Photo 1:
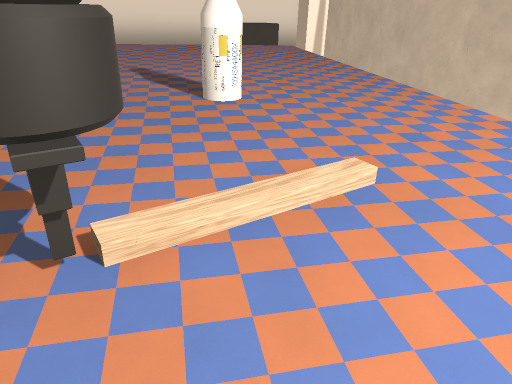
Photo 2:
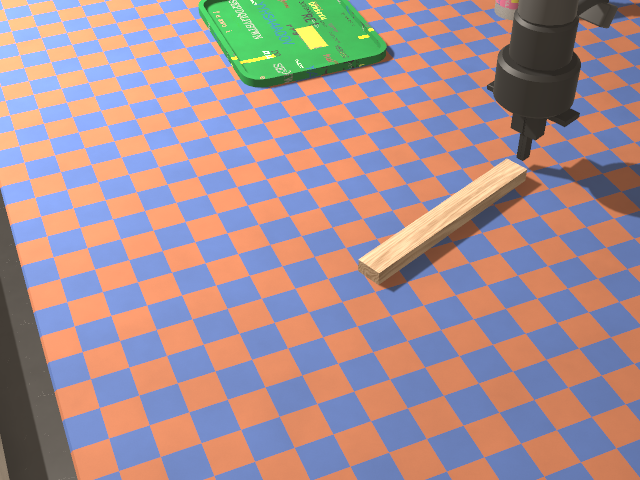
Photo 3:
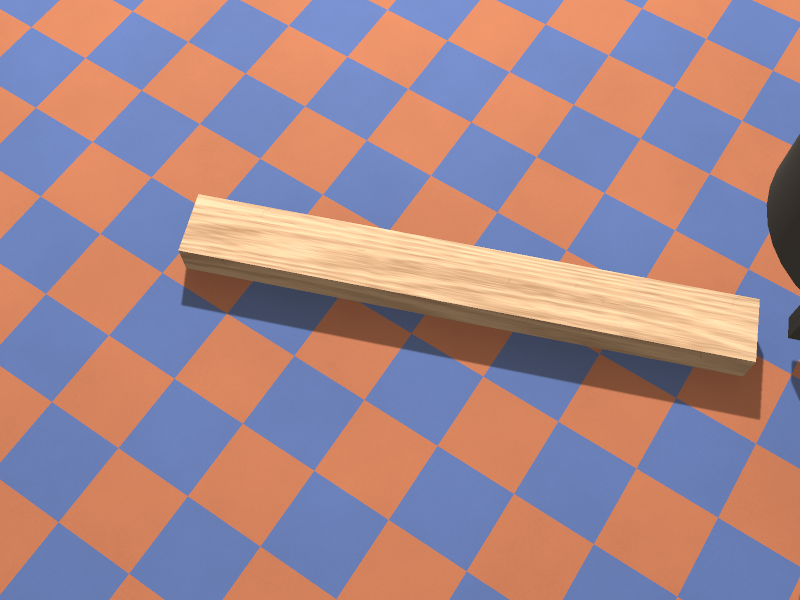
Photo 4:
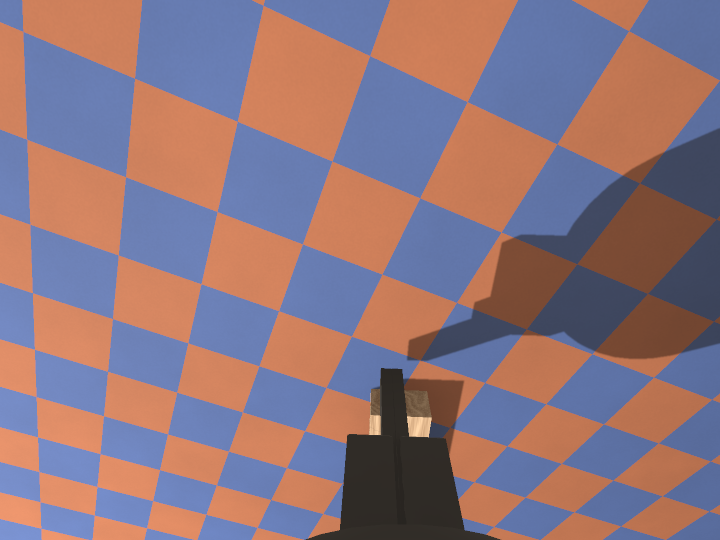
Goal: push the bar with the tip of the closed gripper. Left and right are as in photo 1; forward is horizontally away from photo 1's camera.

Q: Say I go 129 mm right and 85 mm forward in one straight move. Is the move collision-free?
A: No.
